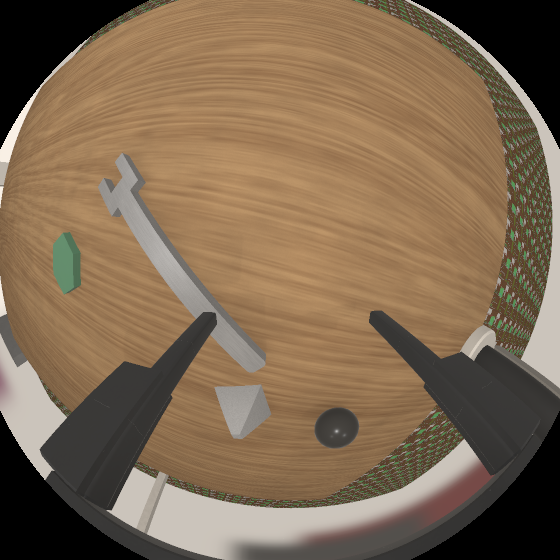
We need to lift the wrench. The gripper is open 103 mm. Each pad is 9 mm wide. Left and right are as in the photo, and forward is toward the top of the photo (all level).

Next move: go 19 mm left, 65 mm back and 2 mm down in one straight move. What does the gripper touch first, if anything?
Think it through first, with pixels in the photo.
Path of the gripper's tip: [295, 319] to [268, 389]
Height above the table: 25 mm to 23 mm
Nothing is in the way.
Answer: Nothing
